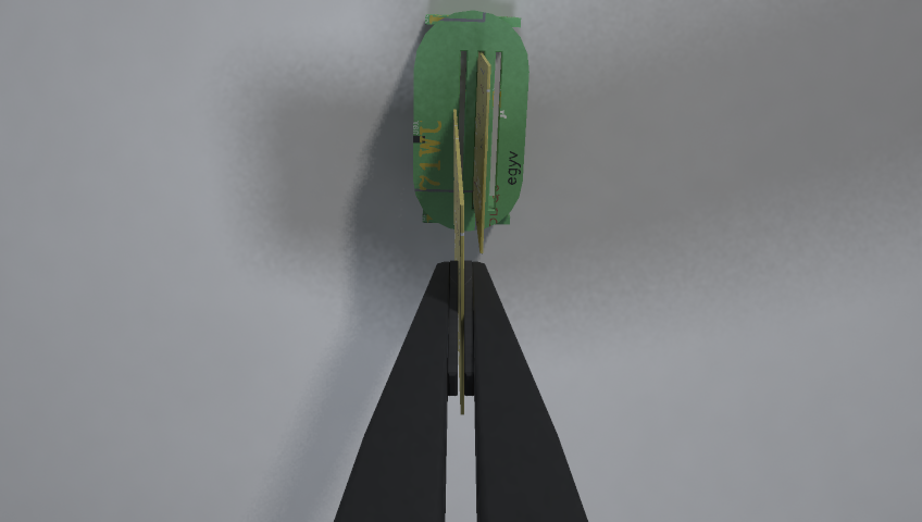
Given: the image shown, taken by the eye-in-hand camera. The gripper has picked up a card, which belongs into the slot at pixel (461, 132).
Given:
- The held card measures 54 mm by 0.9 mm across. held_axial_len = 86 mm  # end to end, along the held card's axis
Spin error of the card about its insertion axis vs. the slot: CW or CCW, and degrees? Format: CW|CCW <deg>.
CCW 2

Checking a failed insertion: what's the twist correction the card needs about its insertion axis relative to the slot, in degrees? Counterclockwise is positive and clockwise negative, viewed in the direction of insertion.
-2°

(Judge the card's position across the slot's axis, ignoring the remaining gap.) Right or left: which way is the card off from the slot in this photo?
It's off to the left.

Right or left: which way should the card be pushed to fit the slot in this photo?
It should be pushed to the right.

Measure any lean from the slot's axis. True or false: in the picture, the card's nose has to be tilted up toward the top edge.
False

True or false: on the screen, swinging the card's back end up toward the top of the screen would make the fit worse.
False

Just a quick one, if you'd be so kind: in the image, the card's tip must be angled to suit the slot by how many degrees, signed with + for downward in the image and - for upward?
+6°

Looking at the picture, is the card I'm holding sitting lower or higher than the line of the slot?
lower

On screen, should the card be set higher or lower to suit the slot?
higher

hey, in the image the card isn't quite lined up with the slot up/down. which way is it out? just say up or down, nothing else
down
